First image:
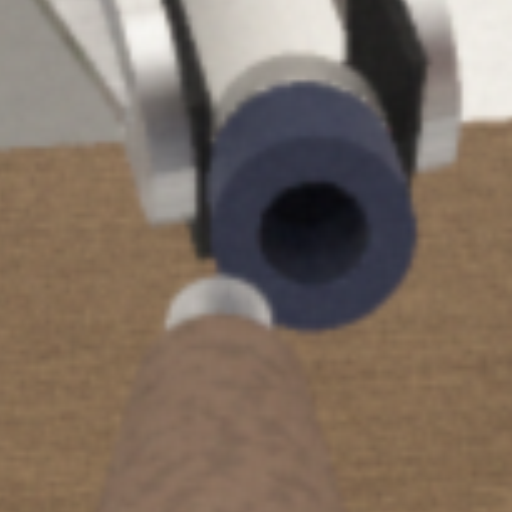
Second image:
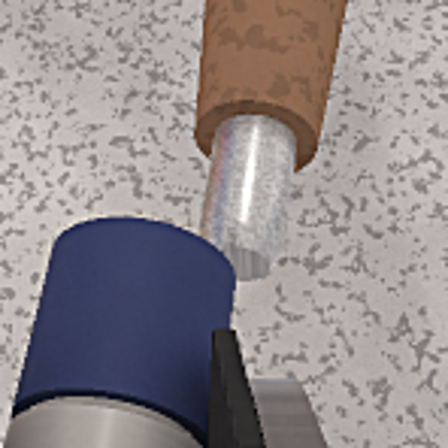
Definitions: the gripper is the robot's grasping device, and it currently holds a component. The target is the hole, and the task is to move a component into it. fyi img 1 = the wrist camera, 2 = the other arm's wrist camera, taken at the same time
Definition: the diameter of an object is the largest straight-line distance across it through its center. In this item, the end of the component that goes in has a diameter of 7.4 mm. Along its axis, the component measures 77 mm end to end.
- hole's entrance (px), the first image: x=313, y=235
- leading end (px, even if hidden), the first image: x=219, y=315
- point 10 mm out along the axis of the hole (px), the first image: x=322, y=286
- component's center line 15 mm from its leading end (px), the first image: x=220, y=405
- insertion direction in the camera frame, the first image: [-0.05, -0.37, 0.93]
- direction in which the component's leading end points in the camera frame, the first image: [-0.04, -0.36, 0.93]
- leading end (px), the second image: x=237, y=264
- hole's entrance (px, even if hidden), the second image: x=142, y=270
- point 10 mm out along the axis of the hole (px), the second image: x=161, y=170
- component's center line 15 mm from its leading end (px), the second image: x=257, y=125
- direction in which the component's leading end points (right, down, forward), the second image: [-0.19, 0.78, -0.60]
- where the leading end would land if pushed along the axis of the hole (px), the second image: x=232, y=306
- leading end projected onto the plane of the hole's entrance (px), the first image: x=218, y=293
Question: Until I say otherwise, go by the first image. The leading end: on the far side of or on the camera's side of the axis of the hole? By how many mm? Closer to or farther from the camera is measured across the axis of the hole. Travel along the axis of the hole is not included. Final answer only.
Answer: 4 mm to the far side
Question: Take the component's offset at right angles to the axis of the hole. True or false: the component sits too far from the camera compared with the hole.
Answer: True
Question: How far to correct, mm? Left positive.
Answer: -7 mm
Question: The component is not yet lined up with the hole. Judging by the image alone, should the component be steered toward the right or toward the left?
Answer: Toward the right
